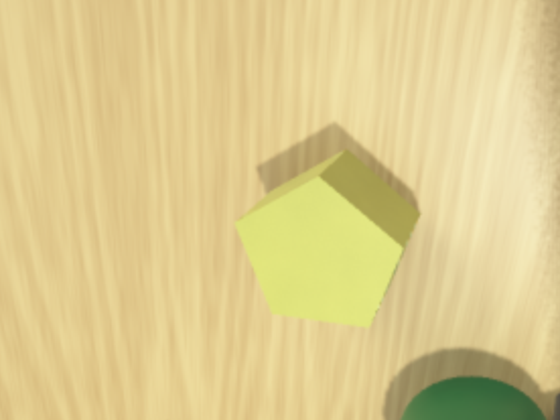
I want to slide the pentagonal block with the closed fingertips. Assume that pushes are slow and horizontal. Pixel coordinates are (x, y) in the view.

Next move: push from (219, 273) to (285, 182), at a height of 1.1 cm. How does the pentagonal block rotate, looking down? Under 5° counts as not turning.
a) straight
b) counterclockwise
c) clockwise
c
